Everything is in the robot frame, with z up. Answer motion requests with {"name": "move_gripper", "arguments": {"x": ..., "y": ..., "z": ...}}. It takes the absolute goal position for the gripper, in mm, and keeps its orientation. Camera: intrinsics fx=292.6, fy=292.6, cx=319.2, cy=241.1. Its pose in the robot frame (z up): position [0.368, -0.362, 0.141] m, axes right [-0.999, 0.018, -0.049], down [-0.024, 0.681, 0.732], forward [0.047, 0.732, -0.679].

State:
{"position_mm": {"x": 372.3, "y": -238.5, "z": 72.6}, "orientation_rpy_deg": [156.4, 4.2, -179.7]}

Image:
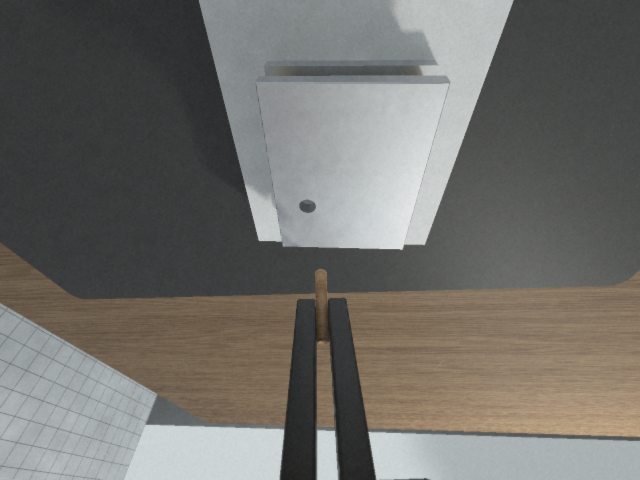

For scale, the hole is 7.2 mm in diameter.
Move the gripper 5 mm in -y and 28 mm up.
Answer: {"name": "move_gripper", "arguments": {"x": 372.3, "y": -243.5, "z": 100.6}}
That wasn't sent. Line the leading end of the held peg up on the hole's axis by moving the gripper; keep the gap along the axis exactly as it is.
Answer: {"name": "move_gripper", "arguments": {"x": 377.3, "y": -280.1, "z": 72.6}}
